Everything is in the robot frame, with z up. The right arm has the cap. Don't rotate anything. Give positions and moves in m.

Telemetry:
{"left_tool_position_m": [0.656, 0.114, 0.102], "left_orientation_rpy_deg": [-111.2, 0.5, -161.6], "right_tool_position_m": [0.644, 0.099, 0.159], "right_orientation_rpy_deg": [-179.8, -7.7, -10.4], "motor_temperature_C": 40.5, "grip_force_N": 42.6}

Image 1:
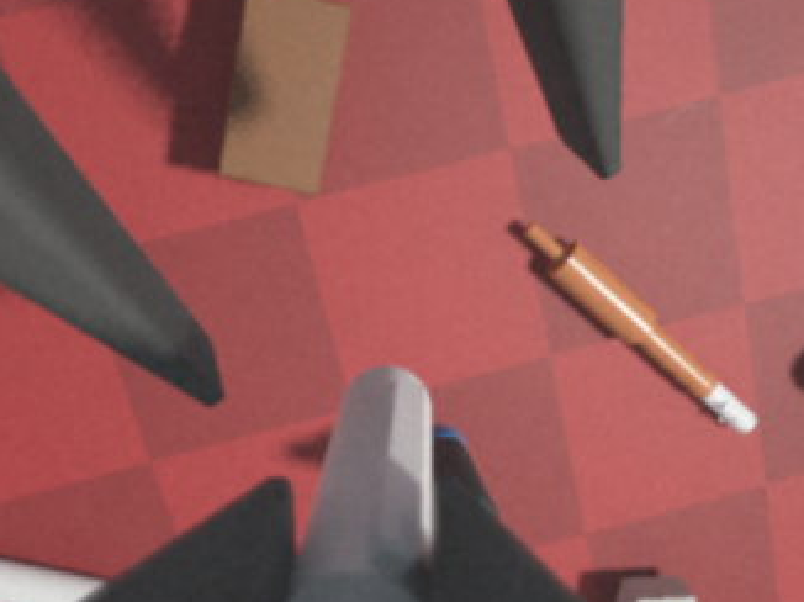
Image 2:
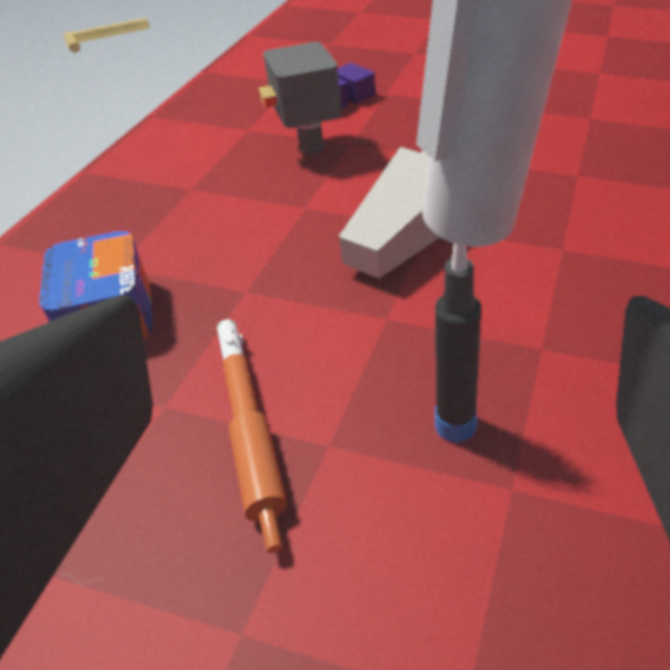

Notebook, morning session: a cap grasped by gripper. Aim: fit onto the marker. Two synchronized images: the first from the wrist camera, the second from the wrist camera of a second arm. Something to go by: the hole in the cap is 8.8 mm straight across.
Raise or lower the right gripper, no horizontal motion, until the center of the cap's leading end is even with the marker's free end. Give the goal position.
[0.644, 0.099, 0.114]
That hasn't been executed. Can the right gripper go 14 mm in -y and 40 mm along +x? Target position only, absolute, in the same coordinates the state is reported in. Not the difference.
[0.684, 0.085, 0.159]
